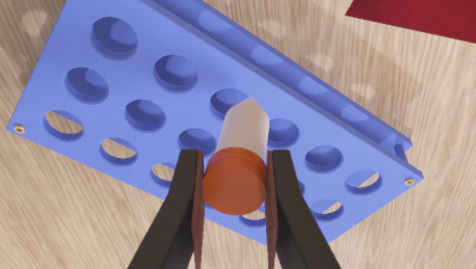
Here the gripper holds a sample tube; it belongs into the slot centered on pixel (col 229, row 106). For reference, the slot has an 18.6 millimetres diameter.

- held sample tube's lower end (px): (250, 102)
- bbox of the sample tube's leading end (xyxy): [245, 97, 256, 106]
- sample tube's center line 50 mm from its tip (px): (236, 177)
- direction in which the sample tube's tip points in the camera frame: [0.12, -0.62, 0.78]
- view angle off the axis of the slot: 38°
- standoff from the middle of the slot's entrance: 11.7 mm
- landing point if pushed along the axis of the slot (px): (251, 85)

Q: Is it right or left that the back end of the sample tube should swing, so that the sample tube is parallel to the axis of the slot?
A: right

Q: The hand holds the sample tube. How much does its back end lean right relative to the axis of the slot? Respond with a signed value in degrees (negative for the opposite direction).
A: -6

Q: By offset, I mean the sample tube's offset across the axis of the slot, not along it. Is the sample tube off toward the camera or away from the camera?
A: toward the camera

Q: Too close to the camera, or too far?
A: Too close.

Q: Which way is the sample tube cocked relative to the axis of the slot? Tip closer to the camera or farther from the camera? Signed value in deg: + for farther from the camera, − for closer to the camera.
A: 7

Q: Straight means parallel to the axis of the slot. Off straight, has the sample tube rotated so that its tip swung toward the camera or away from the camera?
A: Away from the camera
